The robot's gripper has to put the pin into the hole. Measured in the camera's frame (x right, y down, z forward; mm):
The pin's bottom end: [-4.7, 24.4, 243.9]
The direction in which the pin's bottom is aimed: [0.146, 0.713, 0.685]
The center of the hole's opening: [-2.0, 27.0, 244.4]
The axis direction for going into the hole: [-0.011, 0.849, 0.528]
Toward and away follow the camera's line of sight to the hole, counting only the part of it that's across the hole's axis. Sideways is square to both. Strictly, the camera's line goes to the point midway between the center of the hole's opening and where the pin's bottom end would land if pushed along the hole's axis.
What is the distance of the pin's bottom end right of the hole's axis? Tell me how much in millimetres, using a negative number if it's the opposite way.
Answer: -3
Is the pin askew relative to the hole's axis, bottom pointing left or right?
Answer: Right
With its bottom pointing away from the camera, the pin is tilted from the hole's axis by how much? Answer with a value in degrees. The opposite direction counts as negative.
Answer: 12
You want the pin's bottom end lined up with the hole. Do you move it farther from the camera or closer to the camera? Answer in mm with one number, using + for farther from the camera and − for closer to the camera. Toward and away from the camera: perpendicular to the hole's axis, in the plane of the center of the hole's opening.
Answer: -1
